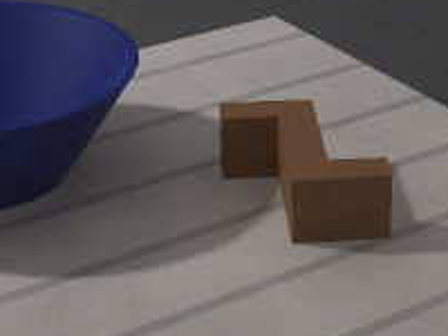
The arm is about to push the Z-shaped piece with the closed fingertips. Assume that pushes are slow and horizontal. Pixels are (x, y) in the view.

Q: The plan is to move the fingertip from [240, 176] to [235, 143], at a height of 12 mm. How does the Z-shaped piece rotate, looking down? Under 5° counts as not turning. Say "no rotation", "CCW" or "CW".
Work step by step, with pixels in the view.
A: In the view, it goes mostly up.
The center of mass is at [302, 168]. Projected to the push's height, it's at [302, 174].
The push's line passes left of the center of mass.
Pushing up, left of the center of mass, turns it clockwise.
Answer: CW
